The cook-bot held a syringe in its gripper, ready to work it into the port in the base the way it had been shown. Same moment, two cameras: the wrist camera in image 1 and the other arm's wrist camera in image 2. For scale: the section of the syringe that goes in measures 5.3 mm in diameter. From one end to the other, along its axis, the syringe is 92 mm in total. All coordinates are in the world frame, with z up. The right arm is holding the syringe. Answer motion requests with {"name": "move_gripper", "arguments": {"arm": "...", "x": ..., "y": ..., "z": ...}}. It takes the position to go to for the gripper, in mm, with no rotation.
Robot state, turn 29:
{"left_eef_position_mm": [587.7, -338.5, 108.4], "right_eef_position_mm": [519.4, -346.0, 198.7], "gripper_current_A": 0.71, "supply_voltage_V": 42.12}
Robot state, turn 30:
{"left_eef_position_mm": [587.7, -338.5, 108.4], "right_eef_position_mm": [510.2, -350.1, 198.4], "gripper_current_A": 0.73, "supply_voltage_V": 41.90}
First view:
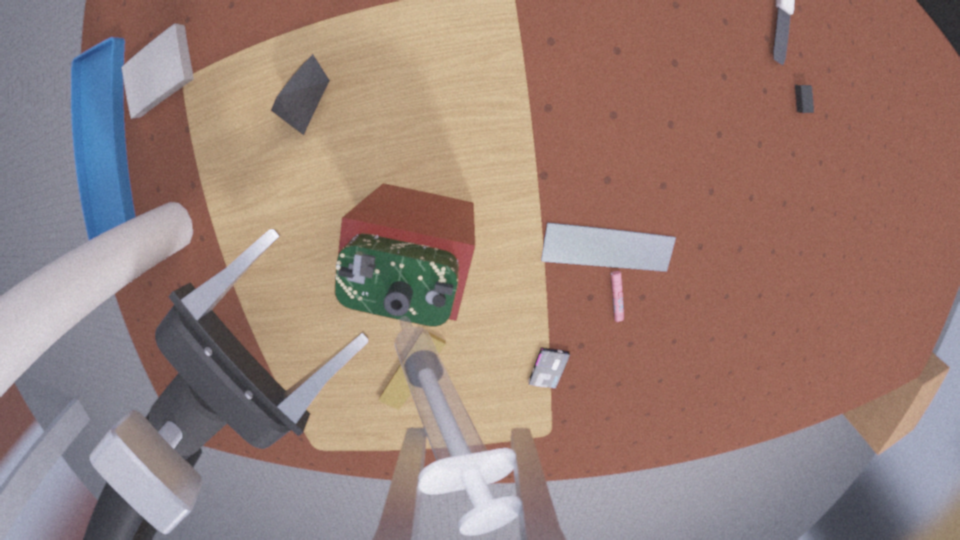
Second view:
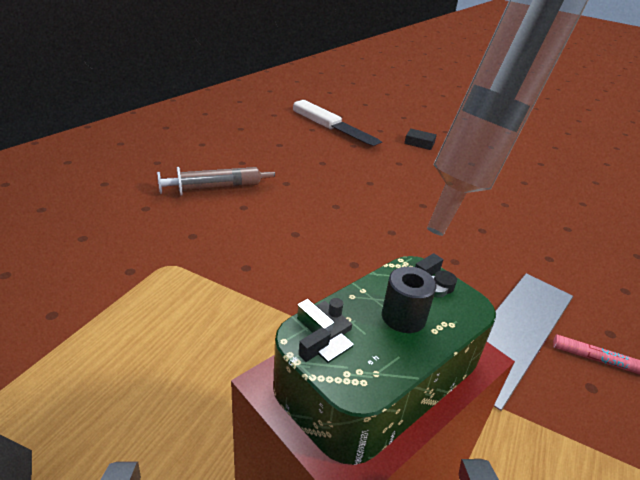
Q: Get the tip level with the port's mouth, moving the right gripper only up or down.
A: {"name": "move_gripper", "arguments": {"arm": "right", "x": 510.2, "y": -350.1, "z": 185.9}}

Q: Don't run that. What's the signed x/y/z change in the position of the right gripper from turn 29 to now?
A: [-9.2, -4.1, -0.3]
